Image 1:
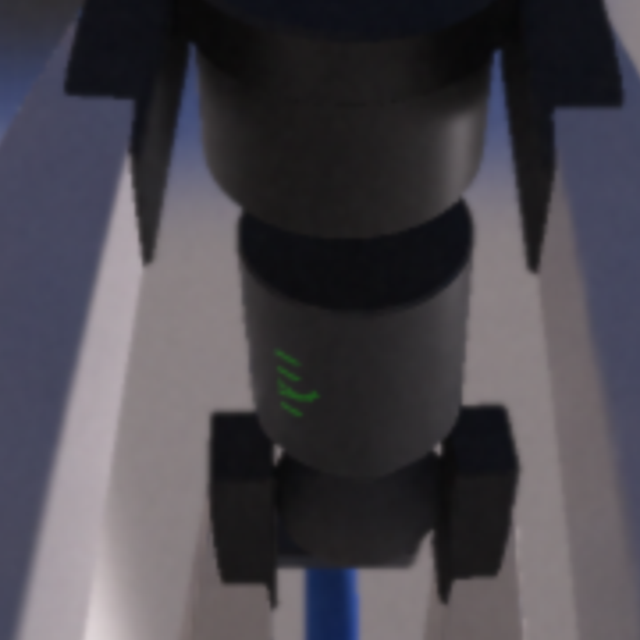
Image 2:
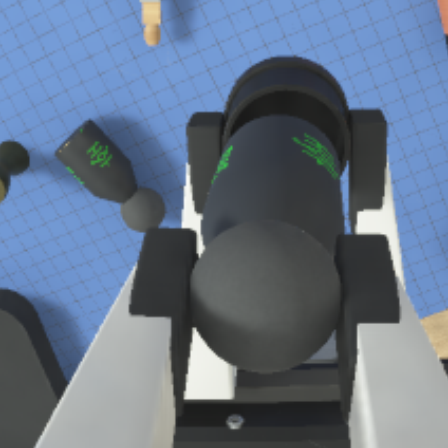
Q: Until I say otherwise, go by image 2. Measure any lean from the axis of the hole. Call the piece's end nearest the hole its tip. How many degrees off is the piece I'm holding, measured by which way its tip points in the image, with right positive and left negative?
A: 2°
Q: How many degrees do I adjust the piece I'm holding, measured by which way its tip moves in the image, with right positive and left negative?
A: -2°
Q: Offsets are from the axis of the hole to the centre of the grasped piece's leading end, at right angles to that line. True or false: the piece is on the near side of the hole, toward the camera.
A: False
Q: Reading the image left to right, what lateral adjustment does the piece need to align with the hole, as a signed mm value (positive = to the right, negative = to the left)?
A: +1.5 mm
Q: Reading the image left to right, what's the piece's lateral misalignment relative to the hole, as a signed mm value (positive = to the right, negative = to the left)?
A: -1.5 mm
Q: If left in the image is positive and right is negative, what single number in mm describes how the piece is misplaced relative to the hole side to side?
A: +1.5 mm
